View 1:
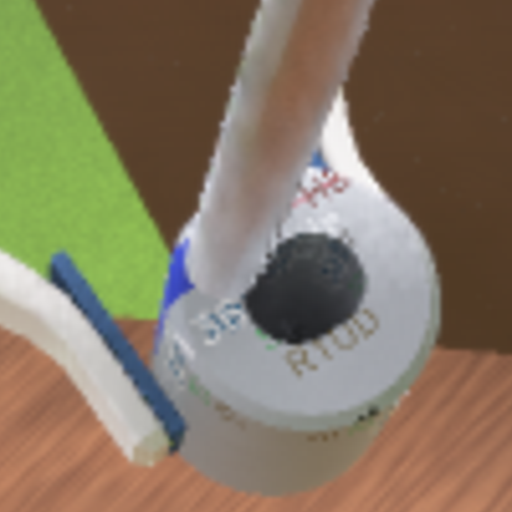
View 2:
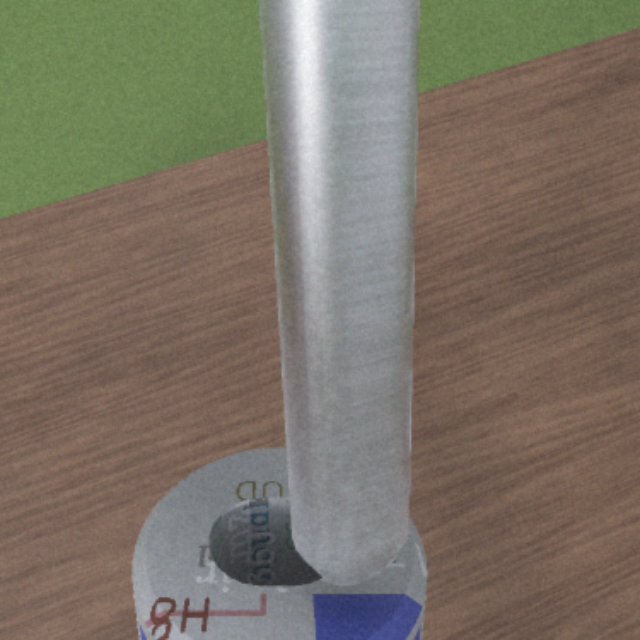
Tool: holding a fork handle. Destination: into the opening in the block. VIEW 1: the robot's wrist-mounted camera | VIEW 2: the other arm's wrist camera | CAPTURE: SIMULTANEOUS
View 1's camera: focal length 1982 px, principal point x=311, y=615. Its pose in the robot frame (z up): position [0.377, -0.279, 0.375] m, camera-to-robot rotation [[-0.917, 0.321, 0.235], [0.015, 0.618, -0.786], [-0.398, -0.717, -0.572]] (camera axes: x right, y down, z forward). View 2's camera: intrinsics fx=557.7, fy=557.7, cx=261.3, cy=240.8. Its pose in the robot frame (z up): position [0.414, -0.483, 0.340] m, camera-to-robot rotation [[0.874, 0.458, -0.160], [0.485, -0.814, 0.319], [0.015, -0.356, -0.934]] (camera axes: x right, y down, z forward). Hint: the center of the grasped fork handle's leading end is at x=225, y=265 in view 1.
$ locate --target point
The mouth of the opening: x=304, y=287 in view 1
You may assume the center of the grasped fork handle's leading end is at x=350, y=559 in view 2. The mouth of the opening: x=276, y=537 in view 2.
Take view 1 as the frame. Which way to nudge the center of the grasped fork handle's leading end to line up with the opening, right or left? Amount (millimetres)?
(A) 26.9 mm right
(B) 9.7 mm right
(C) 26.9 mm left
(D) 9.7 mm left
B
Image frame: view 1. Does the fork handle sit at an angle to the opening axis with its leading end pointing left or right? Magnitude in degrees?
1 degree left
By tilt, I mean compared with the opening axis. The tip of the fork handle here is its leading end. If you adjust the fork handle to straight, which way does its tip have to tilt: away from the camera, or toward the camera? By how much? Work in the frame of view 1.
Away from the camera, 2 degrees
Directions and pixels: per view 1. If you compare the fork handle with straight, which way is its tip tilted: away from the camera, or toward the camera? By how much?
Toward the camera, 2 degrees
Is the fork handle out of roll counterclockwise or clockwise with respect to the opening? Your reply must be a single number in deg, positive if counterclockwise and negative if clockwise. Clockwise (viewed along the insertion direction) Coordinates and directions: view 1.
23
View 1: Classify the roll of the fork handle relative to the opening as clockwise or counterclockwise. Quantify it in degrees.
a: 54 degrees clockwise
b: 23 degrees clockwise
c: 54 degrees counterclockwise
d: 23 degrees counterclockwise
d
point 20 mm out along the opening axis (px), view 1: x=328, y=229
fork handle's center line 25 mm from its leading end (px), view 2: x=346, y=336
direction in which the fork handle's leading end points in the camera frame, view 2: [0.06, 0.95, 0.31]
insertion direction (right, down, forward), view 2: [0.02, 0.95, 0.30]
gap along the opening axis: 3.8 mm
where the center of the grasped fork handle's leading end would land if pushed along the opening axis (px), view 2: x=349, y=588
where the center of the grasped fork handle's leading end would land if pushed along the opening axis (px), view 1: x=222, y=276
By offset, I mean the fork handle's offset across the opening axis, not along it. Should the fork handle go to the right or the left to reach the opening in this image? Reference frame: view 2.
The left
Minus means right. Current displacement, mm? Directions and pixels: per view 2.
-7.9 mm
